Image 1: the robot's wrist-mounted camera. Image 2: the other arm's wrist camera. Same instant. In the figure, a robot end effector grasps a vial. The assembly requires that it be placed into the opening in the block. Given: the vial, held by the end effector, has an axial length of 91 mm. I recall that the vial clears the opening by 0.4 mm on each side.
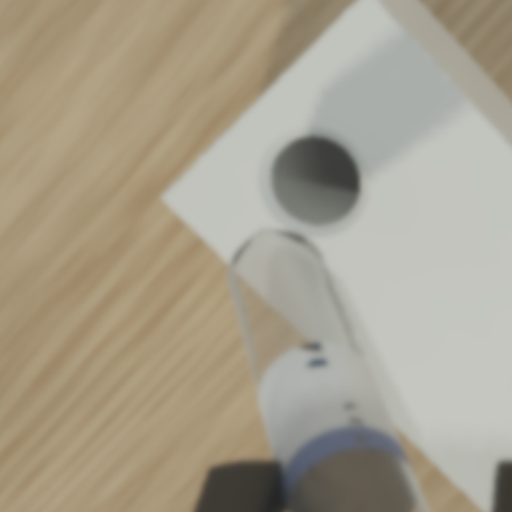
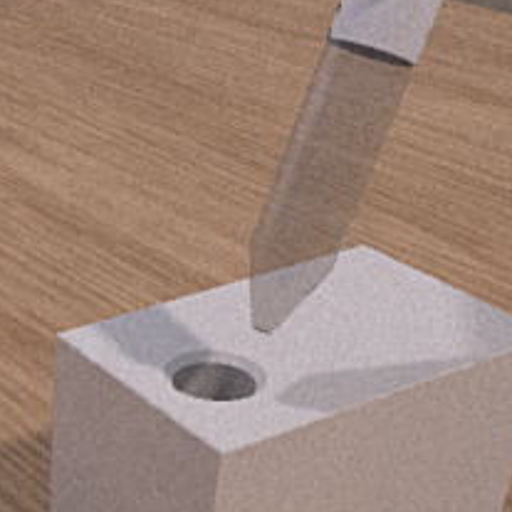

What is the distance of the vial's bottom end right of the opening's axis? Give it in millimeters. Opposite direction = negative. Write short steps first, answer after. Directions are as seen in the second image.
Tip at [261, 330], opening at [214, 374]
Gap along the axis ≈ 12.1 mm
Pushed straight in, it lands at [252, 393]
Its miss has a component of 39.5 px right
Scale that way ≈ 5.89 px/mm
Offset = 39.5 / 5.89 = 6.7 mm
Final answer: 6.7
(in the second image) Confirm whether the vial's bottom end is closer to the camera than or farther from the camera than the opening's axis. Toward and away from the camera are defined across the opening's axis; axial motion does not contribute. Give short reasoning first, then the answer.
The second image: tip at [261, 330], opening at [214, 374]
The first image: tip at [265, 237], opening at [313, 182]
Let g be the gap along the axis, d the offset away from the second image's camera, and s the offset to the right in the second image
s ≈ 6.7 mm
In the second image it looks 8.0 mm out along the axis: 0.87 g + 0.48 d - 0.01 s = 8.0
In the first image it looks 11.1 mm out along the axis: 0.26 g - 0.78 d + 0.57 s = 11.1
Solving: g = 12.2 mm, d = -5.3 mm
Final answer: Closer
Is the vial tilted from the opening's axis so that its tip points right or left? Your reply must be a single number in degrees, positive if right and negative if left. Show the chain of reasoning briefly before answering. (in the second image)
Tip at [261, 330]
30 mm back along its center line: [332, 150]
If it were straight, that would be at [286, 153]
The difference has a component of 47.5 px right
At about 6.67 px/mm, that's 47.5 / 6.67 = 7.1 mm
Its rear end leans asin(7.1 / 30) = 14° that way, so its tip points left
Final answer: -14
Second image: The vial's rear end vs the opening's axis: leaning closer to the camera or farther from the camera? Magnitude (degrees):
Farther, 21°
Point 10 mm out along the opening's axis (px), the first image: [300, 192]
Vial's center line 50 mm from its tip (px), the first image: [324, 412]
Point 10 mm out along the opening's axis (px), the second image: [220, 323]
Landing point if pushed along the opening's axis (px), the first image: [283, 223]
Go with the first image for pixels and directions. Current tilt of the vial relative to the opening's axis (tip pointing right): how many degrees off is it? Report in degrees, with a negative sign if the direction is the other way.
-20
